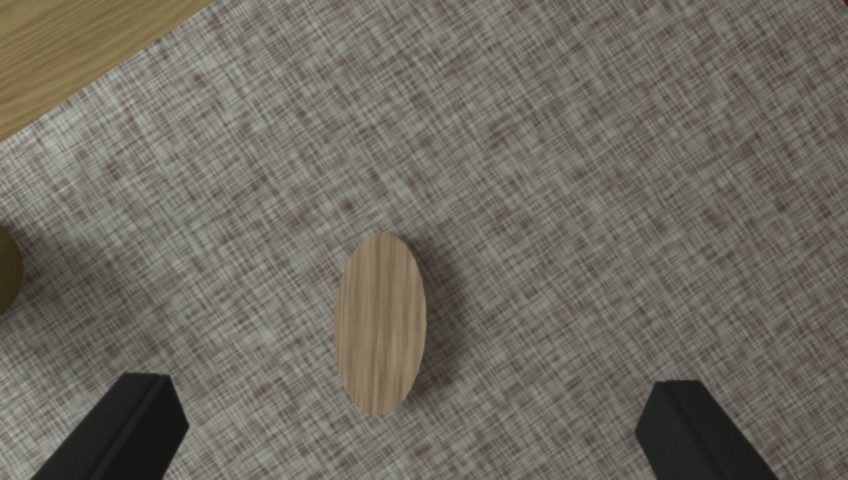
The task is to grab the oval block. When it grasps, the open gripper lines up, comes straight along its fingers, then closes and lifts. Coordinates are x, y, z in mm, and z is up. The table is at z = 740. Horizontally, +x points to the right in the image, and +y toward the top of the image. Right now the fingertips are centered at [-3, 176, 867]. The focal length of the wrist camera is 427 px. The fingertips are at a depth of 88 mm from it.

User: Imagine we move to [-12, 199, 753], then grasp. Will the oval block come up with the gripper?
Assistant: Yes.

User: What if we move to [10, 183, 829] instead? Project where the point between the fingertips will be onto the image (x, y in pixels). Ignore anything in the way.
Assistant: [458, 332]

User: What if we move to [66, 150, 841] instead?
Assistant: [672, 465]
